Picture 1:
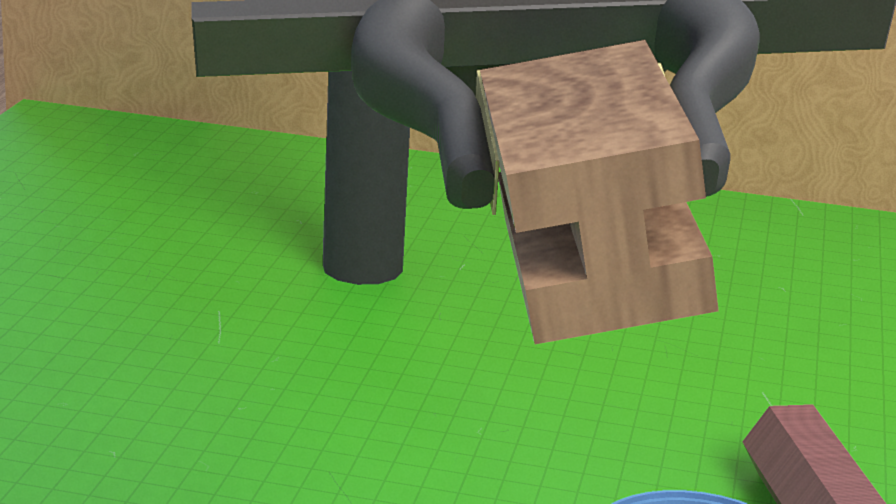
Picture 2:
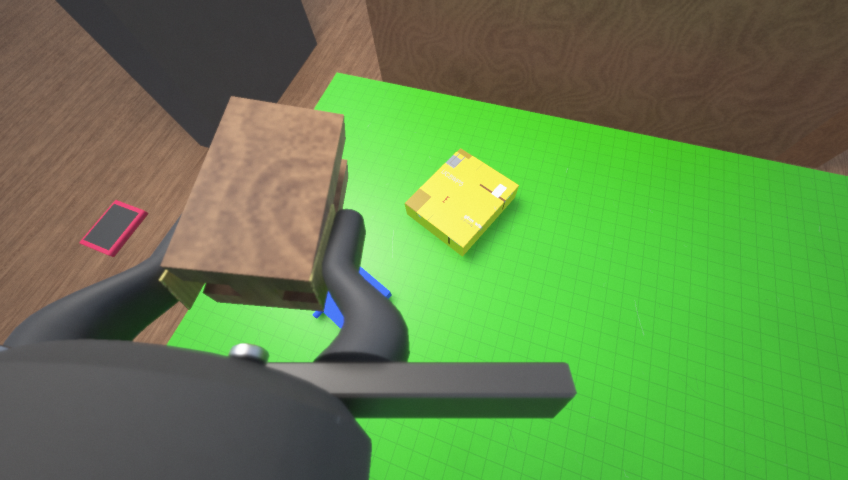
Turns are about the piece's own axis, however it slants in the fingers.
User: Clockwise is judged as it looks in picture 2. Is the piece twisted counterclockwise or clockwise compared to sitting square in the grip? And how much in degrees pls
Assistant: clockwise, 9°
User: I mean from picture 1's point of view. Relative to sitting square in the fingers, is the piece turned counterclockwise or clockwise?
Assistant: counterclockwise
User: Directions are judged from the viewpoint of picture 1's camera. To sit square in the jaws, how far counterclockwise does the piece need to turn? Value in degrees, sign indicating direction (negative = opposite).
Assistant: -9
